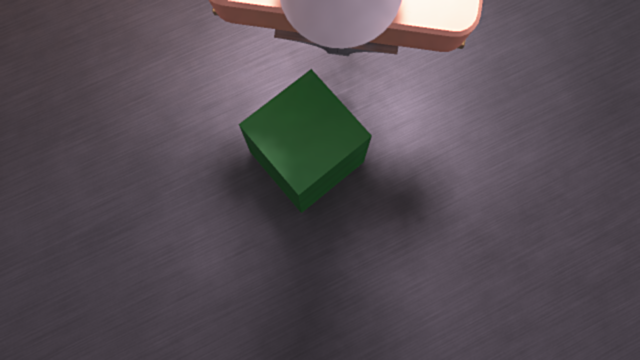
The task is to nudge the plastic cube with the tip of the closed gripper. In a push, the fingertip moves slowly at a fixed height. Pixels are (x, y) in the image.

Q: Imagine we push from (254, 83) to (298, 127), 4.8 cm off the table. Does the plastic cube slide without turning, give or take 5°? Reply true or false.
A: true

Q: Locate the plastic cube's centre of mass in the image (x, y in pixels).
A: (306, 144)
